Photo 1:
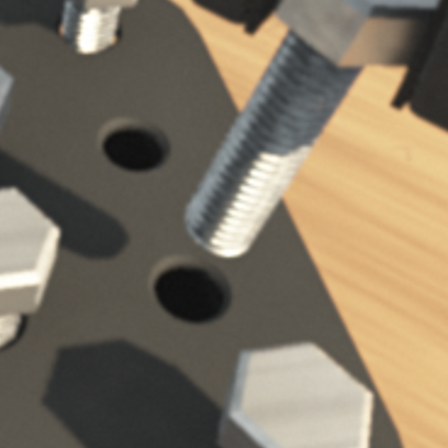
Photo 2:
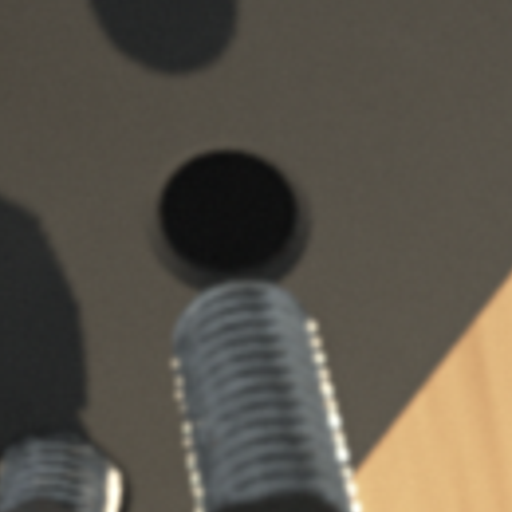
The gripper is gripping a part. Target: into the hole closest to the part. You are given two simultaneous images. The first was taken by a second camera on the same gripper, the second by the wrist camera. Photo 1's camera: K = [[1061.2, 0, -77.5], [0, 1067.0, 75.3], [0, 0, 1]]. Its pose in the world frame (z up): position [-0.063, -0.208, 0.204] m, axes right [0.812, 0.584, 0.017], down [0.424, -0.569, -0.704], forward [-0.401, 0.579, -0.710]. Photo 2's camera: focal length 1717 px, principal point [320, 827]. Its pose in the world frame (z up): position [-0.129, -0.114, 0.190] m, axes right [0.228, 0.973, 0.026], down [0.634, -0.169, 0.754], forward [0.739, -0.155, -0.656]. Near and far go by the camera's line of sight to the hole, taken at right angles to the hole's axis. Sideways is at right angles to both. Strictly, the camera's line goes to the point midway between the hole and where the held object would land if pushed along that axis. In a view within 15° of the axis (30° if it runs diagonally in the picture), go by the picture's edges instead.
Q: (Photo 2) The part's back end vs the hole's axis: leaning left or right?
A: Right
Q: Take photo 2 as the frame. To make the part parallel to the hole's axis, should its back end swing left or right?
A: Left
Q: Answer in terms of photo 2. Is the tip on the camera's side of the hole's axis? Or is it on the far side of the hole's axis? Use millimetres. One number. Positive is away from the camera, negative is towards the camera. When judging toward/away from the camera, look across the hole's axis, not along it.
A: 0.2
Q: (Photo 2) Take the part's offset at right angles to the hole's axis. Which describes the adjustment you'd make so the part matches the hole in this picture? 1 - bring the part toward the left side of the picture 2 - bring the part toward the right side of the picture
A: 1
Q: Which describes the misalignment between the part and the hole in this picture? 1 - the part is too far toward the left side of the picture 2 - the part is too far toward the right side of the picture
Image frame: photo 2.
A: 2
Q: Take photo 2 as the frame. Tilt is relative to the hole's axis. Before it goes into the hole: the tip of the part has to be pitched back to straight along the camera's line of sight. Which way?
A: Away from the lens
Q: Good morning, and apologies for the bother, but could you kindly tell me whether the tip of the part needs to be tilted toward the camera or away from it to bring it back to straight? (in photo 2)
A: Away
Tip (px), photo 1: [216, 228]
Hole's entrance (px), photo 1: [189, 288]
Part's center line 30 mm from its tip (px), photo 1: [334, 33]
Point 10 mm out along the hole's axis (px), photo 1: [207, 239]
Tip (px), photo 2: [241, 336]
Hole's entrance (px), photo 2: [228, 222]
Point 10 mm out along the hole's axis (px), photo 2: [226, 316]
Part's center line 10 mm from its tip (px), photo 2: [267, 459]
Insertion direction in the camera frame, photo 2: [-0.03, -0.75, 0.66]
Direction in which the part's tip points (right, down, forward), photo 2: [-0.16, -0.80, 0.57]
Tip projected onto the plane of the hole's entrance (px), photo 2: [242, 226]
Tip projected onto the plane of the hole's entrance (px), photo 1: [196, 286]
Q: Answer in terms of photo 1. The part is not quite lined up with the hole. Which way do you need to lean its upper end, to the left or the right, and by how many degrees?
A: To the left, 8°
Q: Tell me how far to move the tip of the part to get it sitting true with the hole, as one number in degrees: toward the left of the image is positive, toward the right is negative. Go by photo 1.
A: -8°
